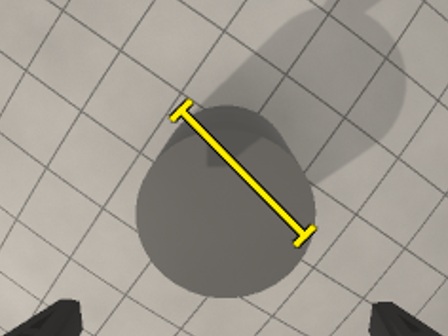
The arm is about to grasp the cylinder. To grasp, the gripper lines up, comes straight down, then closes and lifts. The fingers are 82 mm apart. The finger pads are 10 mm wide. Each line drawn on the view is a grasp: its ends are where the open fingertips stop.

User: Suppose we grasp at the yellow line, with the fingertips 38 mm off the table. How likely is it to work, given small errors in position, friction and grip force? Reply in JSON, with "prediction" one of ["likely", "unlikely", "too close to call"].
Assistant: {"prediction": "likely"}
